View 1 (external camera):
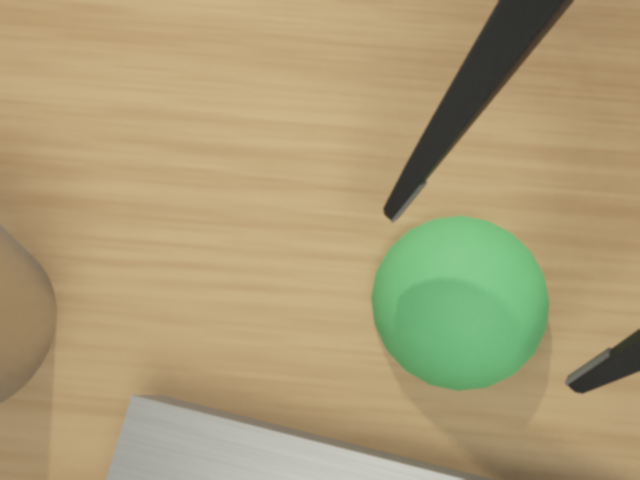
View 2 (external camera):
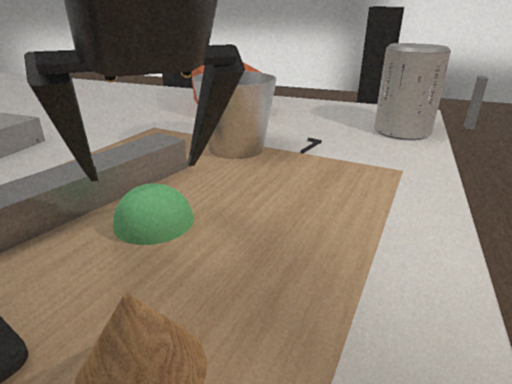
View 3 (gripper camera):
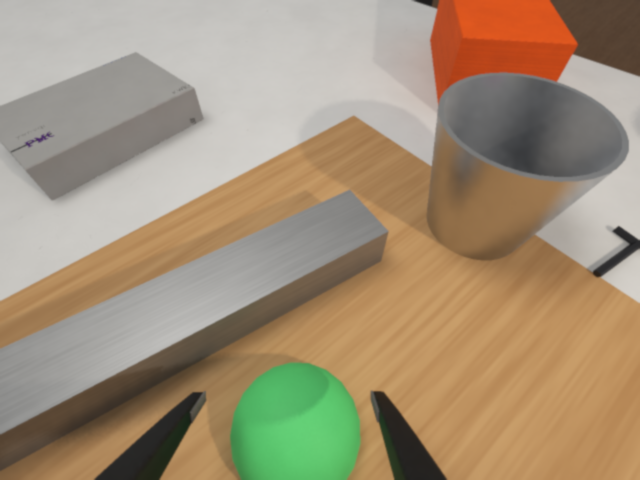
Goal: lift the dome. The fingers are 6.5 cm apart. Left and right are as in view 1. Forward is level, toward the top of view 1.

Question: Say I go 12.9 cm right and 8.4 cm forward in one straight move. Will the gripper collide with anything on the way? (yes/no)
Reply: no
